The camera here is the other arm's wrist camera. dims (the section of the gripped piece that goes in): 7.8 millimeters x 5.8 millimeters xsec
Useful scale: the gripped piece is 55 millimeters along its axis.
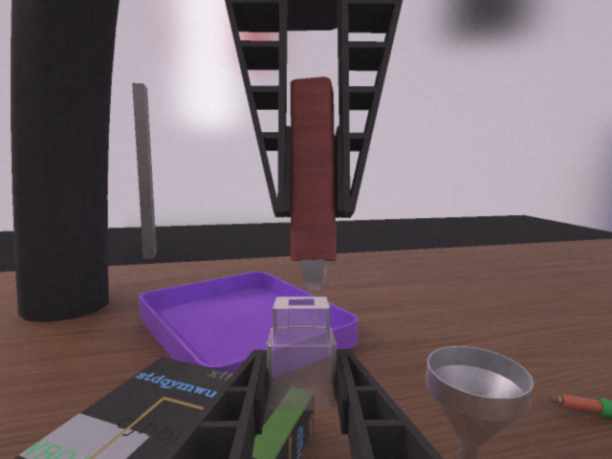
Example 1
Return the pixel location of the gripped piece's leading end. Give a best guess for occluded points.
[314, 289]
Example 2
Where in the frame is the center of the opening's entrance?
[301, 302]
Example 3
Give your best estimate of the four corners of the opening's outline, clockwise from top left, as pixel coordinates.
[288, 299], [314, 299], [315, 305], [287, 305]
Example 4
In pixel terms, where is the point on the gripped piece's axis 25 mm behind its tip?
[313, 195]
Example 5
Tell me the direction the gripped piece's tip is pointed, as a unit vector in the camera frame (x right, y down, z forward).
[0.01, 0.99, -0.11]
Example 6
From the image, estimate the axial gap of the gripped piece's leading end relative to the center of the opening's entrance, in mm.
3.3
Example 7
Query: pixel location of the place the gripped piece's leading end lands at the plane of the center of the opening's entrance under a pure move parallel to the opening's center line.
[314, 302]
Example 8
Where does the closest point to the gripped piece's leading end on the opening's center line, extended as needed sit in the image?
[301, 289]
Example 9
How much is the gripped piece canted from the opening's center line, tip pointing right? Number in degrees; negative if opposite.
0
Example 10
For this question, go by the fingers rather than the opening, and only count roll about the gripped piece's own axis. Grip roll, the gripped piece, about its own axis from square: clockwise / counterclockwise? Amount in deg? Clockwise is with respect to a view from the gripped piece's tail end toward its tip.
10 degrees clockwise
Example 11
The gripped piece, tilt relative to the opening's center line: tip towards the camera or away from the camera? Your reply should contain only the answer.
towards
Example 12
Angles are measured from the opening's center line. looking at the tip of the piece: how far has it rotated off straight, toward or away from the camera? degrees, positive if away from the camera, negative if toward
-7°
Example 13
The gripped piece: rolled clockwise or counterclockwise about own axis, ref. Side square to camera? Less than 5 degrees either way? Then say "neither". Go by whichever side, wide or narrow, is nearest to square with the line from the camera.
clockwise
